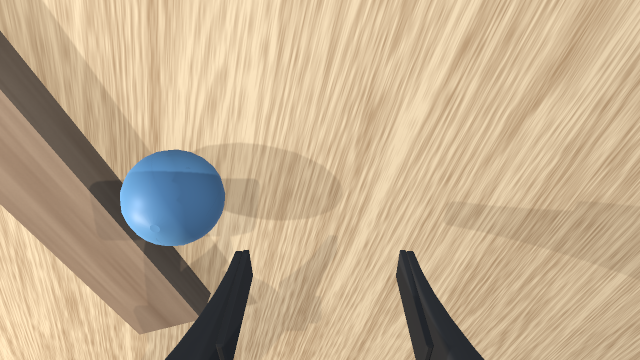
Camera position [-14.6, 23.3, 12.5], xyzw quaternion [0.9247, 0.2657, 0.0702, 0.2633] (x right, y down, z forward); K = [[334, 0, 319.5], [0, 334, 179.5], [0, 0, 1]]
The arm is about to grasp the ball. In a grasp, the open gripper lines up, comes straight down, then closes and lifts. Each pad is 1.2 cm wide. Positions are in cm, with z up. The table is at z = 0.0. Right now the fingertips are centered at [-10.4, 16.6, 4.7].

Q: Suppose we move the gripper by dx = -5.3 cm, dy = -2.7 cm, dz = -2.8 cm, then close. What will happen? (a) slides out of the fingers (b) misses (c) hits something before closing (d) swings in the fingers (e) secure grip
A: e
